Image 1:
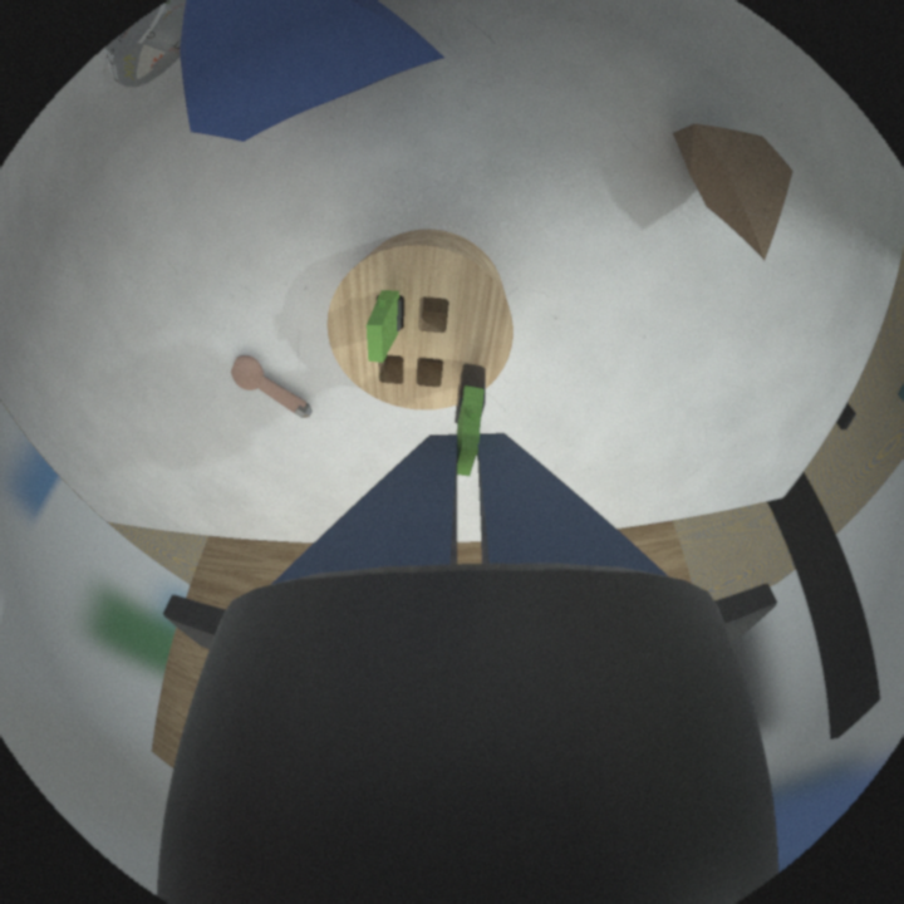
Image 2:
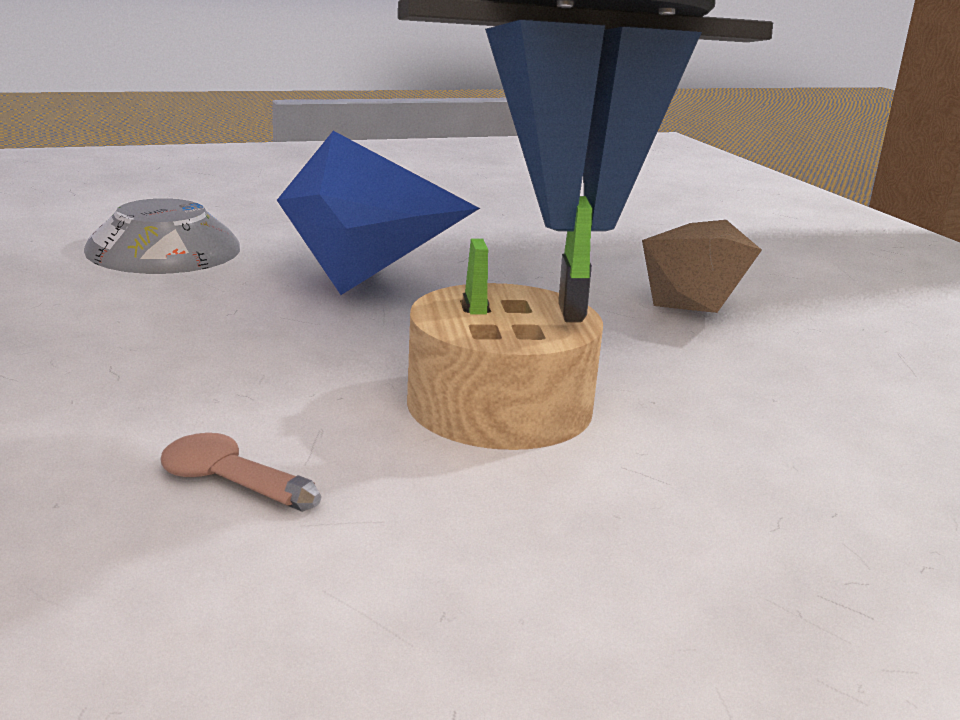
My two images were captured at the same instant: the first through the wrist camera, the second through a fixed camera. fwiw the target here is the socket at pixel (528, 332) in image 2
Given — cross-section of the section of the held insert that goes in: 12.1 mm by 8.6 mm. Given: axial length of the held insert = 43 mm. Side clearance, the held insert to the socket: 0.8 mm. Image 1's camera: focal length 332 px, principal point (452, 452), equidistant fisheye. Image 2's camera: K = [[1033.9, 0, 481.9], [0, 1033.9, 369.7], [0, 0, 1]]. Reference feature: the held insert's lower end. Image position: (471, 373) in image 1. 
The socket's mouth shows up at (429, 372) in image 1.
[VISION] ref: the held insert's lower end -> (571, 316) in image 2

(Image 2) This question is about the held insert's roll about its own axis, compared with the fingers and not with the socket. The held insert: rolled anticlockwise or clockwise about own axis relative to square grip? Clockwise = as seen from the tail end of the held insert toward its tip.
clockwise
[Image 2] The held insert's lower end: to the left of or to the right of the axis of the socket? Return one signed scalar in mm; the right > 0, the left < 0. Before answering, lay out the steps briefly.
Tip at (571, 316), socket at (528, 332)
Gap along the axis ≈ 4.1 mm
Pushed straight in, it lands at (570, 327)
Its miss has a component of 41.7 px to the right
Scale that way ≈ 2.84 px/mm
Offset = 41.7 / 2.84 = 14.7 mm
Answer: 14.7
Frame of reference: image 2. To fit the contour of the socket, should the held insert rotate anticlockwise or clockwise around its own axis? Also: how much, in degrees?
anticlockwise, 3°
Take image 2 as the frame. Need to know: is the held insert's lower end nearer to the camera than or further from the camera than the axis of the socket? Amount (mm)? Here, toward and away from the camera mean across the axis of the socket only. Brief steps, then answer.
Image 2: tip at (571, 316), socket at (528, 332)
Image 1: tip at (471, 373), socket at (429, 372)
Let g be the gap along the axis, d the offset away from image 2's camera, and s the offset to the right in image 2
s ≈ 14.7 mm
In image 2 it looks 6.7 mm out along the axis: 0.93 g + 0.38 d - 0.01 s = 6.7
In image 1 it looks -2.5 mm out along the axis: 0.56 g - 0.82 d + 0.12 s = -2.5
Solving: g = 4.1 mm, d = 8.0 mm
Answer: further, 8.0 mm
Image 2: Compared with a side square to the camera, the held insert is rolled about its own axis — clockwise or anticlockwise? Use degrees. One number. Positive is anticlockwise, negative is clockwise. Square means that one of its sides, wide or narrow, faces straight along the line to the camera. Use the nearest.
11
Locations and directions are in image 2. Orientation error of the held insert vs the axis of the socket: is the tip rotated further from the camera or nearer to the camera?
further
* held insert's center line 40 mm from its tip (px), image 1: (466, 456)
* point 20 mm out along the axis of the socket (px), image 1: (424, 404)
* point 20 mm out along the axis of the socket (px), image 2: (533, 278)
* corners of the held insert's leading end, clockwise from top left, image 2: (561, 311), (578, 311), (582, 322), (564, 322)
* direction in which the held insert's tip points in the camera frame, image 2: [-0.04, 0.88, 0.47]
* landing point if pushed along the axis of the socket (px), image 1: (471, 367)
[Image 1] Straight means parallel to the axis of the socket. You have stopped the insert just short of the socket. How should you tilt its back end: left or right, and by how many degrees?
Right, 2°
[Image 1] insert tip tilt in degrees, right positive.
2
